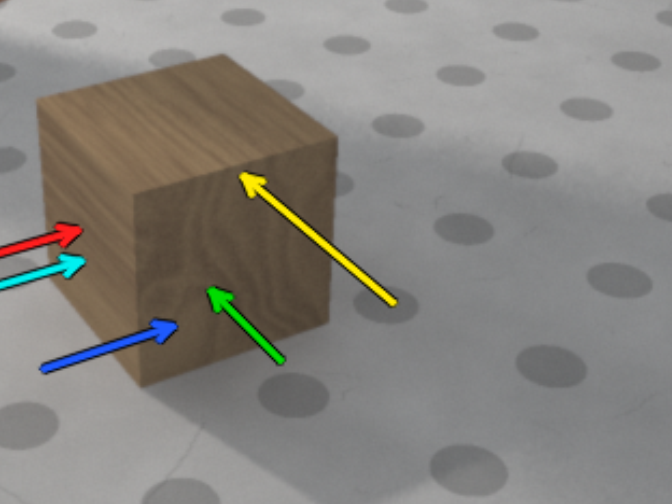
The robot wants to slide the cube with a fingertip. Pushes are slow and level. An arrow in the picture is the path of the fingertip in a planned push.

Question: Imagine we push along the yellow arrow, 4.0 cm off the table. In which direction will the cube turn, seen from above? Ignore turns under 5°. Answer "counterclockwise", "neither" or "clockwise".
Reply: counterclockwise
